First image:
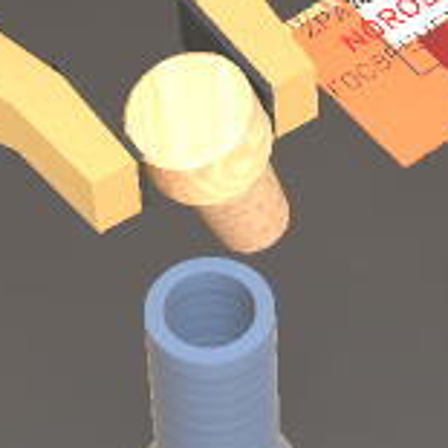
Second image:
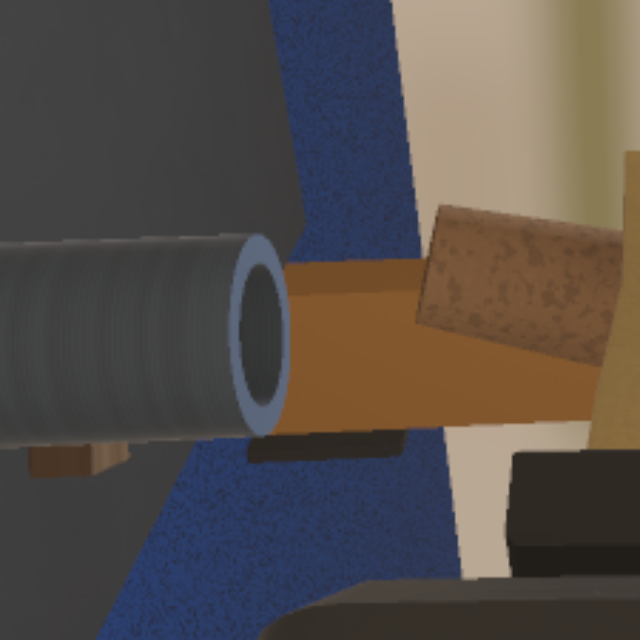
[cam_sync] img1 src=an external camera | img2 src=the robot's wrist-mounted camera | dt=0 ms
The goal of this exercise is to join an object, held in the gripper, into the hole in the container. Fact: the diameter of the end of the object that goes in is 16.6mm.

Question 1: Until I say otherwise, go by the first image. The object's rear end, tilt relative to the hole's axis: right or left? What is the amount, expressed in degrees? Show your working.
Tip at [251, 217]
30 mm back along its center line: [205, 140]
If it were straight, that would be at [247, 113]
The difference has a component of 43.4 px left
At about 5.7 px/mm, that's 43.4 / 5.7 = 7.6 mm
Its rear end leans asin(7.6 / 30) = 15° that way, so its tip points right
Final answer: left, 15°
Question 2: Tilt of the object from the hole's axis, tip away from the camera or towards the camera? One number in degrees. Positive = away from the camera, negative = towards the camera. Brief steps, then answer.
Tip at [251, 217]
30 mm back along its center line: [205, 140]
If it were straight, that would be at [247, 113]
The difference has a component of 19.6 px towards the camera
At about 4.44 px/mm, that's 19.6 / 4.44 = 4.4 mm
Its rear end leans asin(4.4 / 30) = 8° that way, so its tip points away from the camera
Final answer: 8
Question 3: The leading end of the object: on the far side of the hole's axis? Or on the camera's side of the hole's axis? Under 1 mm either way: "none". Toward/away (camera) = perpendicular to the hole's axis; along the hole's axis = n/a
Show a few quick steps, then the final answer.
The first image: tip at [251, 217], hole at [209, 309]
The second image: tip at [427, 263], hole at [262, 334]
Let g be the gap along the axis, d the offset away from the first image's camera, and s the offset to the right in the first image
s ≈ 8.7 mm
In the first image it looks 16.3 mm out along the axis: 0.59 g + 0.81 d - 0.01 s = 16.3
In the second image it looks 18.3 mm out along the axis: 0.96 g - 0.28 d - 0.06 s = 18.3
Solving: g = 21.0 mm, d = 4.9 mm
Final answer: far side
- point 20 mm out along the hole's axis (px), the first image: [205, 245]
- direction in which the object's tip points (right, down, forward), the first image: [0.29, 0.50, 0.81]
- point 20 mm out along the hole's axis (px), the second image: [429, 328]
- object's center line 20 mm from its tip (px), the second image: [594, 295]
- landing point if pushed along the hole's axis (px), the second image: [243, 270]
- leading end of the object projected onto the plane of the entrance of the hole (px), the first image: [254, 286]
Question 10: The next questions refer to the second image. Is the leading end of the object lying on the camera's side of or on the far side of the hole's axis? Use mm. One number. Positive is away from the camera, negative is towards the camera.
-6.4
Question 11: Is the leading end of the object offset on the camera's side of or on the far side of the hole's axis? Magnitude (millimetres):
camera's side, 6.4 mm
